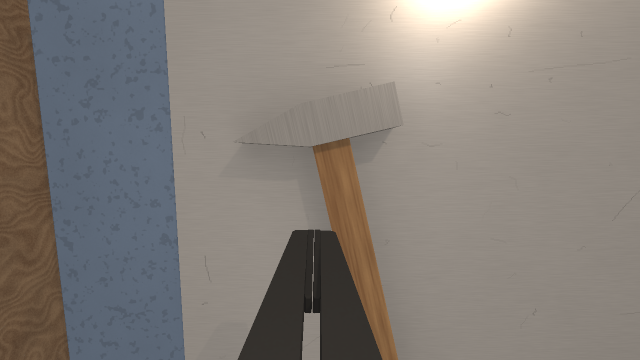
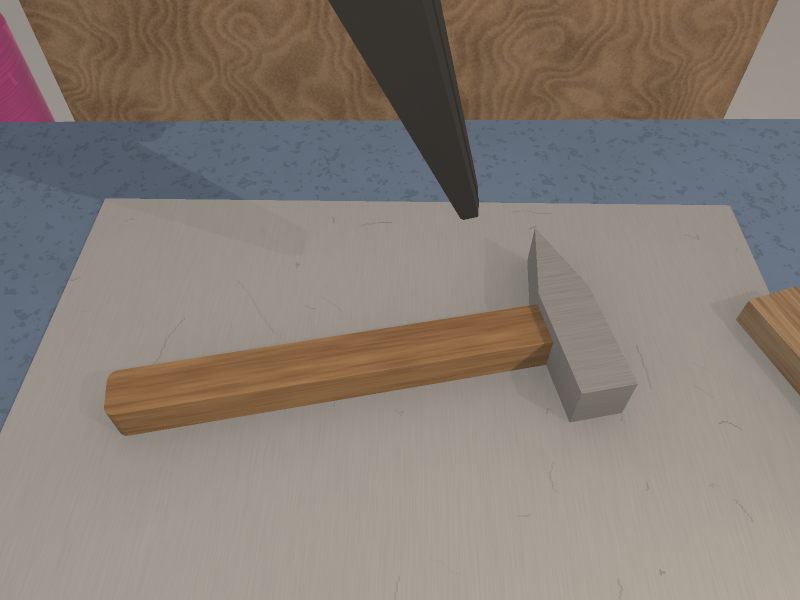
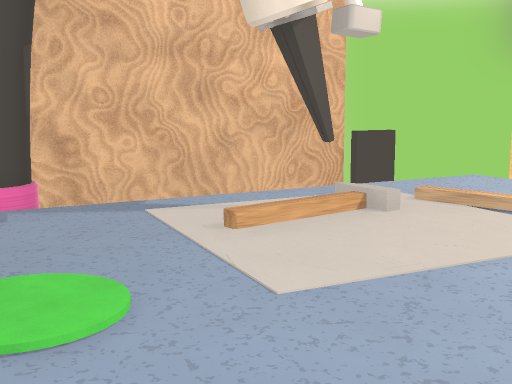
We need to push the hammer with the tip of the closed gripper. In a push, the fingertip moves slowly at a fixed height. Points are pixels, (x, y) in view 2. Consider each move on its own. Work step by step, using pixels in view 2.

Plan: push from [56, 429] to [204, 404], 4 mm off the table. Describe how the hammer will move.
Center of mass: [543, 336]
Looking along the push, its line passes 2 mm right of the center of mass.
That leaves almost no lever to turn it.
Answer: It slides along with almost no turn.

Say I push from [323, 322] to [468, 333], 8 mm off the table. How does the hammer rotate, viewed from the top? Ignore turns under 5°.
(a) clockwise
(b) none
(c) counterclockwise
Center of mass: [543, 336]
The line of the push goes through the center of mass.
The fingertip meets that side 74° from head-on, so it slides along it, and the force ends up right of the center of mass.
That turns it counterclockwise.
Answer: c

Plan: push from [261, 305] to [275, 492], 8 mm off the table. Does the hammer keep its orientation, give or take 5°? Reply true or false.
Center of mass: [543, 336]
Looking along the push, its line passes 105 mm right of the center of mass.
Pushing on the right turns it counterclockwise.
Answer: false
